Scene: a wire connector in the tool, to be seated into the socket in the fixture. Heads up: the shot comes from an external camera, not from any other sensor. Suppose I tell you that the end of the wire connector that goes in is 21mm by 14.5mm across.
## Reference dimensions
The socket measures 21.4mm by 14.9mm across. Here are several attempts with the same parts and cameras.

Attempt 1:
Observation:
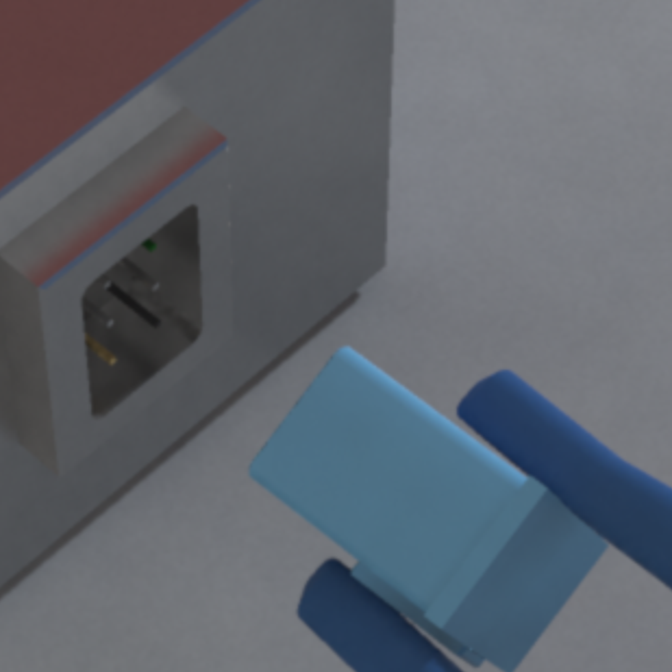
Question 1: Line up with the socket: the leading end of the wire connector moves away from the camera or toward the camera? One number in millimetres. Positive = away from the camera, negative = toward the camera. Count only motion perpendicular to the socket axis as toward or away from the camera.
+0.8
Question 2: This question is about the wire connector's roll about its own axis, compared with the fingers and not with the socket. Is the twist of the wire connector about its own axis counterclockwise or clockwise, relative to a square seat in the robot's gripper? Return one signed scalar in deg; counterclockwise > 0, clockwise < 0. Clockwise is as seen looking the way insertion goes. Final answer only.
+0.1
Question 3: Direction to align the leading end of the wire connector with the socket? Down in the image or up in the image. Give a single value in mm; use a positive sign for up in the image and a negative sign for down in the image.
-1.9
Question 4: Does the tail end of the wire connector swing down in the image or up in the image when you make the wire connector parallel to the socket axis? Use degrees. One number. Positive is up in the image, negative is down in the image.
-1.3
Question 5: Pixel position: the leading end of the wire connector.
(329, 435)
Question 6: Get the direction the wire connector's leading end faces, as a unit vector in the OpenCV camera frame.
[-0.74, -0.54, 0.40]

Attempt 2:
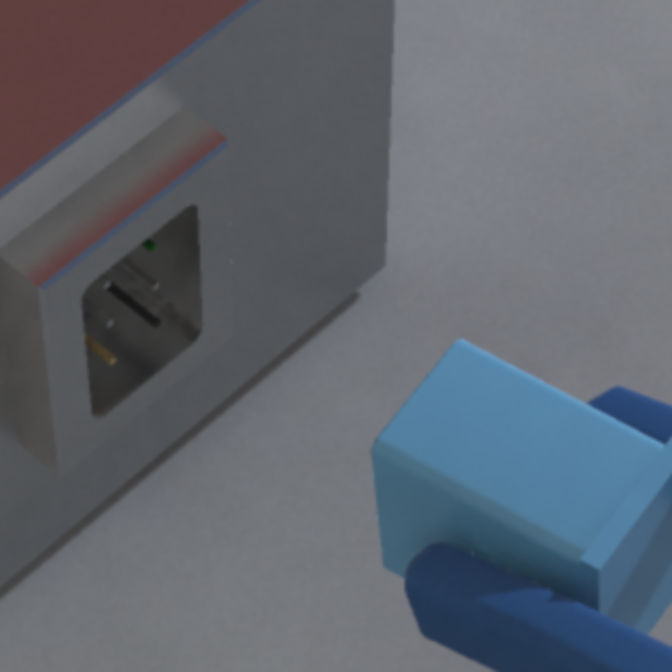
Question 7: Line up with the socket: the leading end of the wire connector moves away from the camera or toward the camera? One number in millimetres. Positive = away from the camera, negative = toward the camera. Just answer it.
-0.8
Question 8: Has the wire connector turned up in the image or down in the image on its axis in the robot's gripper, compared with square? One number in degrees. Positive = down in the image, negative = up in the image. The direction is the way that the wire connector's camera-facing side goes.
+3.2
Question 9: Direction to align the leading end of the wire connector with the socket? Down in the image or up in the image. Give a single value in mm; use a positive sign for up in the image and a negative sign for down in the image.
-5.7
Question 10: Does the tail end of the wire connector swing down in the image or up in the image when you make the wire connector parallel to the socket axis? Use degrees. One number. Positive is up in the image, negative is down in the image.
-9.1
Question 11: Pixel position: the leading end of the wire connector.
(420, 454)
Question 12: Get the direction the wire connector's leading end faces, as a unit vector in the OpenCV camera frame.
[-0.82, -0.44, 0.37]

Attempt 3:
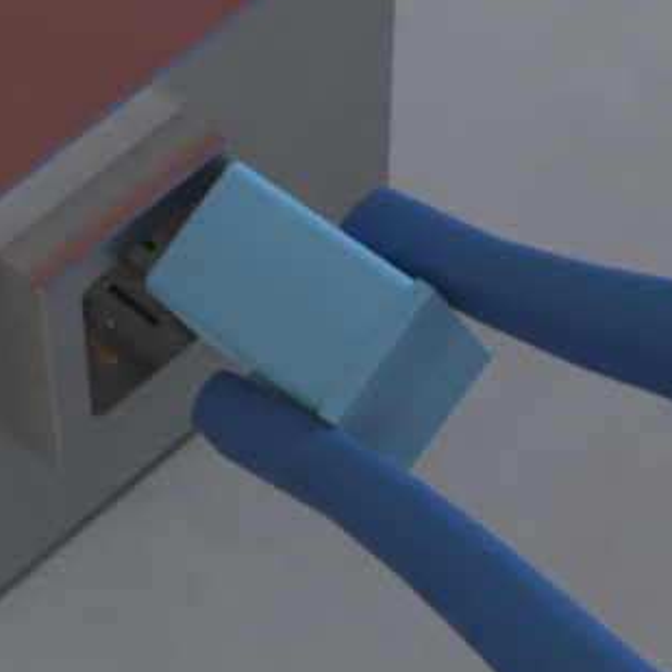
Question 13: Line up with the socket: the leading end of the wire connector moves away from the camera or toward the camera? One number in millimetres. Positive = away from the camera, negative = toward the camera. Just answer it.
-1.3
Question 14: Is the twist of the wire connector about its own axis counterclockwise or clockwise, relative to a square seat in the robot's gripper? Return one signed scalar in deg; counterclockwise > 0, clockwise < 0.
+8.8
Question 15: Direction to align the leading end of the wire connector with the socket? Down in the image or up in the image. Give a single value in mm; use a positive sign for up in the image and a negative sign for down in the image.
-9.0
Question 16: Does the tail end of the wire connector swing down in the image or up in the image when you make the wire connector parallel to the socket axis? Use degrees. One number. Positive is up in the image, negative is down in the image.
-2.7
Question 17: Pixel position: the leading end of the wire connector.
(221, 253)
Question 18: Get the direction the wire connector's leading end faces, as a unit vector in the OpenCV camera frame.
[-0.76, -0.53, 0.36]

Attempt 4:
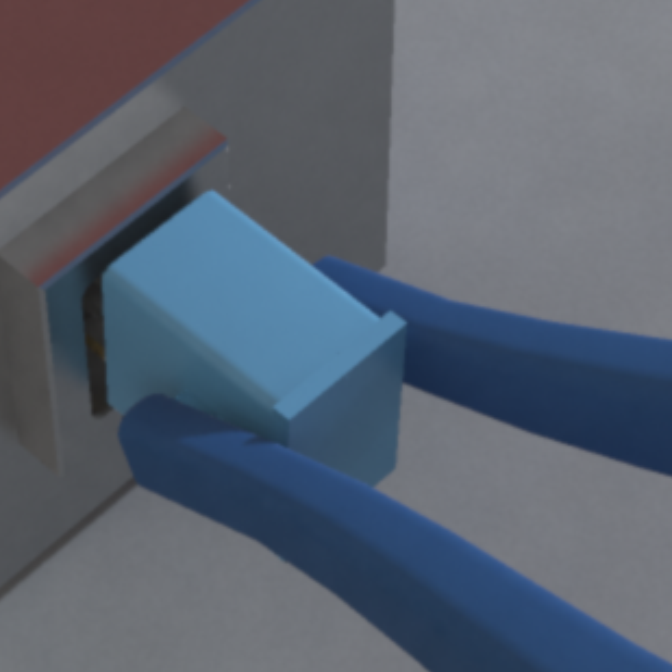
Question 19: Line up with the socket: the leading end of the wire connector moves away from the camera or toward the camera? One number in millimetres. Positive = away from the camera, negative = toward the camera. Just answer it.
+2.0
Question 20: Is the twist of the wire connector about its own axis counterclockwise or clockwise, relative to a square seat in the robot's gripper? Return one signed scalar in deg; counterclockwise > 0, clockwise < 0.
0.0
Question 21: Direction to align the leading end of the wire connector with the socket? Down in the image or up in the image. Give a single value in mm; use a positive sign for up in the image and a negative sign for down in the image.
-2.1
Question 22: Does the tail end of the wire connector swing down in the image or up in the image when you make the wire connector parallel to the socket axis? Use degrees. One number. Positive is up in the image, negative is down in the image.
0.0
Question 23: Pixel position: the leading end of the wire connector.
(159, 297)
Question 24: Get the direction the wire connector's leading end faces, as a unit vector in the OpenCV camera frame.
[-0.73, -0.57, 0.39]

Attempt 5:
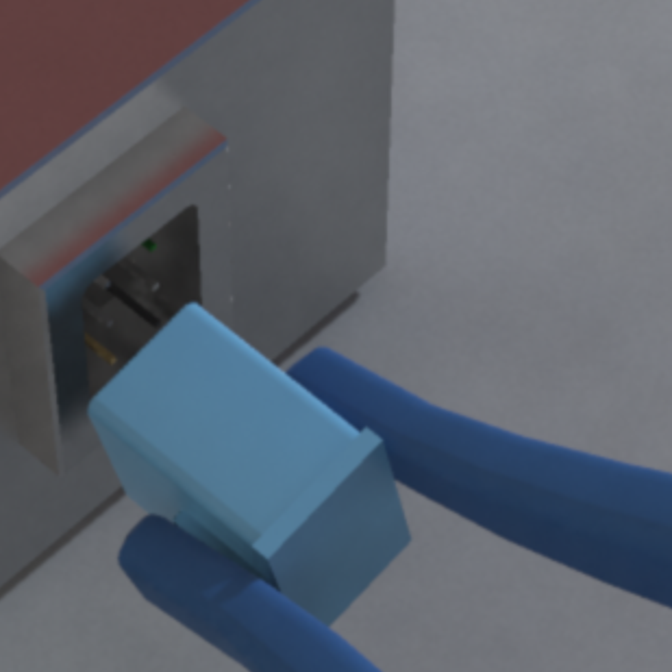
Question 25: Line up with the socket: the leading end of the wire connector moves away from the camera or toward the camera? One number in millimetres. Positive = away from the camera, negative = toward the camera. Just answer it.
-4.0
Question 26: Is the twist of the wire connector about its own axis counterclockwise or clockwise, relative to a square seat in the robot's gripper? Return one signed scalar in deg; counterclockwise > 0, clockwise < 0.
0.0
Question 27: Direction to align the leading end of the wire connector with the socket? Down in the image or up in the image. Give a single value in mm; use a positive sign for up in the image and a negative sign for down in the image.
+5.5
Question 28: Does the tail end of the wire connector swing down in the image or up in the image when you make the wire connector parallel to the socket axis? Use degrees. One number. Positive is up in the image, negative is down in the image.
0.0
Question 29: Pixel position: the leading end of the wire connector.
(159, 400)
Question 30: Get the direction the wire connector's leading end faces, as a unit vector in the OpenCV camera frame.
[-0.73, -0.57, 0.39]

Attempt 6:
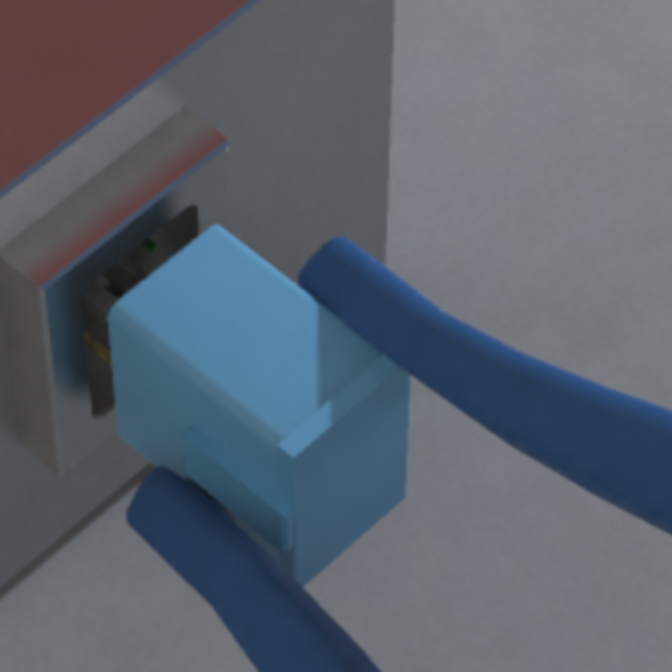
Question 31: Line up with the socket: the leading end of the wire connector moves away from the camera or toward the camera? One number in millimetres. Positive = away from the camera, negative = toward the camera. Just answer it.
0.0
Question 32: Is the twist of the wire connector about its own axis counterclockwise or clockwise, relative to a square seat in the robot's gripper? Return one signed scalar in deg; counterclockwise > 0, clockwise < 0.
-30.4
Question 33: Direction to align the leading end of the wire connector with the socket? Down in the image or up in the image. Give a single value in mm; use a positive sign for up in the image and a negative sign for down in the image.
-0.1
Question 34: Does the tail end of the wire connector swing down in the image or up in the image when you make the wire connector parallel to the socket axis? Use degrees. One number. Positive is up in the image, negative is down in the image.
0.0
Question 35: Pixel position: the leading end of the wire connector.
(166, 331)
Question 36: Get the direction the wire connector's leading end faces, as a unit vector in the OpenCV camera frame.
[-0.73, -0.56, 0.39]
